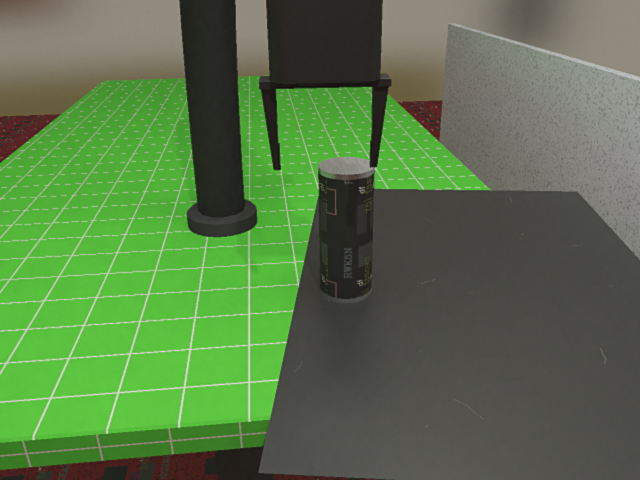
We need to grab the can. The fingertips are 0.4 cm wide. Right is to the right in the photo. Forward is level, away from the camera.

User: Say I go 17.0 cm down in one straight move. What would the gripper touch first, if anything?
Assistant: The table
